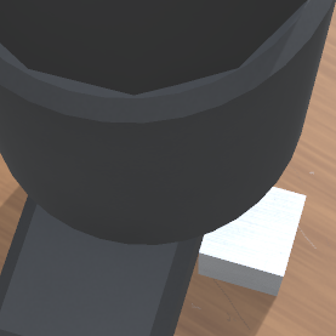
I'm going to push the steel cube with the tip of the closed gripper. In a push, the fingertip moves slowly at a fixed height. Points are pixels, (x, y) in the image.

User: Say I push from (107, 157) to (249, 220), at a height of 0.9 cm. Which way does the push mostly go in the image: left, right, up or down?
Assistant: right

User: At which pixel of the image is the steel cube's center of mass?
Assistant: (250, 236)

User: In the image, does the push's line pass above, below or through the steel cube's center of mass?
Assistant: Above it

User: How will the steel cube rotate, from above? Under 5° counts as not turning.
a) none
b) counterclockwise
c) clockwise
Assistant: c
